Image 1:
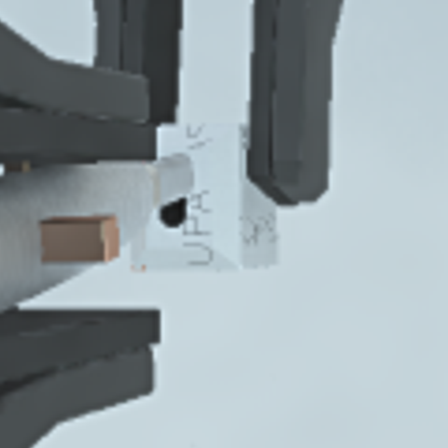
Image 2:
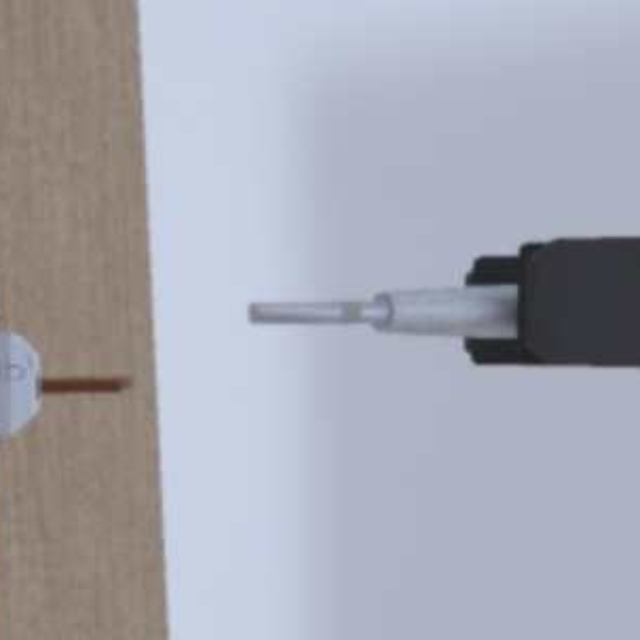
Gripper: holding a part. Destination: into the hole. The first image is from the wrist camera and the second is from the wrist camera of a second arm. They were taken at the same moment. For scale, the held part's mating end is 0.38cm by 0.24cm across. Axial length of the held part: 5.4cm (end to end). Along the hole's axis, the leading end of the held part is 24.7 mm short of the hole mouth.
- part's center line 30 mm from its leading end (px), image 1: (50, 223)
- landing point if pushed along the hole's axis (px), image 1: (255, 177)

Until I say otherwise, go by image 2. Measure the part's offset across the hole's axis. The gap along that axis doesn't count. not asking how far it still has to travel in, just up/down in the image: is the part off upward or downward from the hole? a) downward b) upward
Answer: b

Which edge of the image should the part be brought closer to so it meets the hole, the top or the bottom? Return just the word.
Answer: bottom

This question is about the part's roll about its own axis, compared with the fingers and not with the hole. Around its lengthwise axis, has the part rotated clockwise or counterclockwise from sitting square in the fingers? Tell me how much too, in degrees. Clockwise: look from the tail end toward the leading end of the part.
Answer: 0°
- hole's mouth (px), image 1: (172, 207)

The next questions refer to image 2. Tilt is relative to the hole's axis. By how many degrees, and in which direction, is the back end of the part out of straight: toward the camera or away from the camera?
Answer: 7°, away from the camera

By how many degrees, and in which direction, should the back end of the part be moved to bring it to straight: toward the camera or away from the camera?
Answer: 7°, toward the camera

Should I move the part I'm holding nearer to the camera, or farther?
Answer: I should move it farther.

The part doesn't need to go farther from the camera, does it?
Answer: Yes, it does.
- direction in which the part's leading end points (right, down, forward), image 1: [0.39, -0.12, 0.91]
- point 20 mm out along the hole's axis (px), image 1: (103, 207)
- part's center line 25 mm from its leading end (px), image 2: (479, 311)
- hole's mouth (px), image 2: (36, 387)
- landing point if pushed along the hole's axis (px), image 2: (35, 315)
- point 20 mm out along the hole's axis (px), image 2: (207, 388)
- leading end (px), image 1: (180, 174)
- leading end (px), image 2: (252, 313)

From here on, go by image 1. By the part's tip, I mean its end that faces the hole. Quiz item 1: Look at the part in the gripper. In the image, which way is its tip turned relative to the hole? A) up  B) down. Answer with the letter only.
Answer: A
